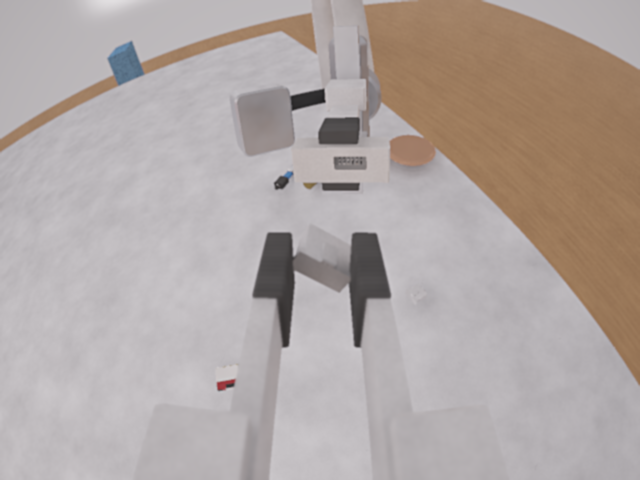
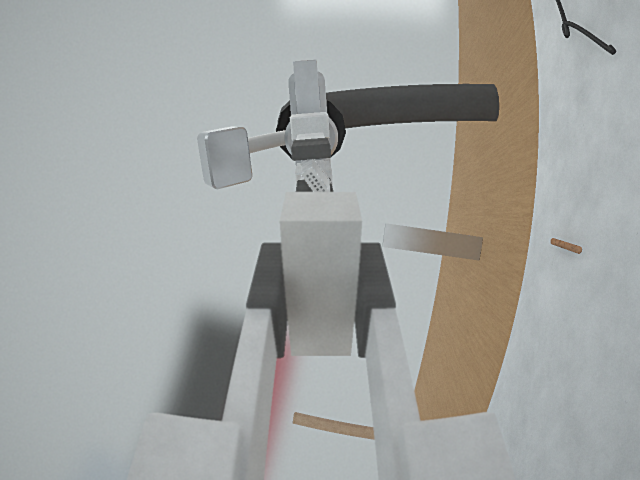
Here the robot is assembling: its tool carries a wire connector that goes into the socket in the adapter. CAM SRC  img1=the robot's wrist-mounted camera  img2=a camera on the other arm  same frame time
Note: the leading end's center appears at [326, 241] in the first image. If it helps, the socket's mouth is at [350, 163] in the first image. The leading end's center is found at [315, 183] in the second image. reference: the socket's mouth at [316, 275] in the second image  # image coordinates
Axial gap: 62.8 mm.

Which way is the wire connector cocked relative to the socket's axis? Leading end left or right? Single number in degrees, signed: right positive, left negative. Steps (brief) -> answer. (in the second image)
Leading end at [315, 183]
10 mm back along its center line: [315, 175]
If it were straight, that would be at [315, 175]
The difference has a component of 0.0 px right
At about 2.08 px/mm, that's 0.0 / 2.08 = 0.0 mm
Its rear end leans asin(0.0 / 10) = 0° that way
Answer: 0

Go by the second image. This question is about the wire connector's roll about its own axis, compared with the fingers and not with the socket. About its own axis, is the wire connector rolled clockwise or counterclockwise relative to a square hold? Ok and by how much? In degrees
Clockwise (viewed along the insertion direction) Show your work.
Across its leading end, its midline runs from [309, 187] to [321, 179]
Square in the fingers, that would run from [308, 183] to [322, 182]
So it's rolled about 30° clockwise
Answer: Clockwise, 30°

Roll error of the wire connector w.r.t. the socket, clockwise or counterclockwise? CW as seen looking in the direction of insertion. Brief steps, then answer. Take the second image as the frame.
Across its leading end, its midline runs from [309, 187] to [321, 179]
Matched to the socket, that would run from [308, 183] to [322, 183]
So it's rolled about 34° clockwise
Answer: Clockwise

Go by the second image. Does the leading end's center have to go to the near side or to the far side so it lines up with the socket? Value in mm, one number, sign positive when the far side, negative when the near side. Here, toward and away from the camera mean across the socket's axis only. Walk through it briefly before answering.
The second image: leading end at [315, 183], socket at [316, 275]
The first image: leading end at [326, 241], socket at [350, 163]
Let g be the gap along the axis, d the offset away from the second image's camera, and s the offset to the right in the second image
s ≈ -1.1 mm
In the second image it looks 41.5 mm out along the axis: 0.62 g - 0.79 d - 0.01 s = 41.5
In the first image it looks -3.5 mm across the axis (right is positive): 0.98 d + 0.2 s = -3.5
Solving: g = 62.7 mm, d = -3.3 mm
Answer: 3.3

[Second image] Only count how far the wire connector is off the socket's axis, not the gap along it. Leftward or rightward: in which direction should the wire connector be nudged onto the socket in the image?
Rightward

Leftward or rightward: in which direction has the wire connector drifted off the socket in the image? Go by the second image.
Leftward
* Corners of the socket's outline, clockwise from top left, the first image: [333, 156], [366, 156], [366, 169], [334, 169]
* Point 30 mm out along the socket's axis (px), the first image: [345, 193]
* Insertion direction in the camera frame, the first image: [0.14, -0.59, 0.80]
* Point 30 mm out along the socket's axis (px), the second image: [317, 225]
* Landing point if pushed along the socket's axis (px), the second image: [312, 266]
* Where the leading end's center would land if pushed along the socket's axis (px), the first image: [342, 161]

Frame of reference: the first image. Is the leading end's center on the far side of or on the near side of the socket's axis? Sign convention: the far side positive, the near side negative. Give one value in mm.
-0.3

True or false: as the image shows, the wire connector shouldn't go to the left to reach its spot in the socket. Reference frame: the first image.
True
